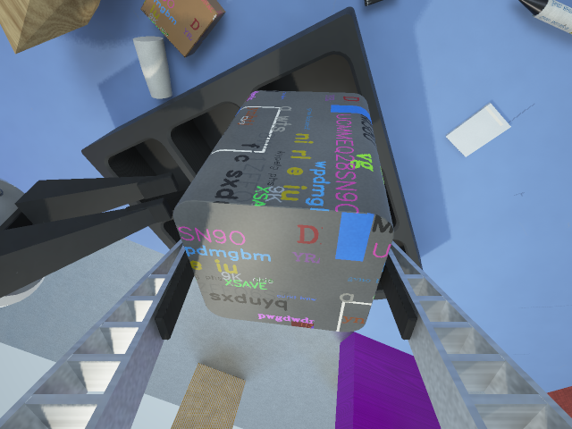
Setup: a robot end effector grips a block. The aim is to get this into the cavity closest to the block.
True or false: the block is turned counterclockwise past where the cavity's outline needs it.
False

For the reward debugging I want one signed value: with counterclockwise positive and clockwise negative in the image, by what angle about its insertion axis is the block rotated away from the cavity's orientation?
-24.5°

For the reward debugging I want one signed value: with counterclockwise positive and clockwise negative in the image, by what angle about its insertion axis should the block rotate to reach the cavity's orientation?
24.5°

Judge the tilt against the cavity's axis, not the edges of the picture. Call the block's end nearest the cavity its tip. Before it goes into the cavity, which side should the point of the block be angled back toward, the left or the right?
It should be angled back toward the right.
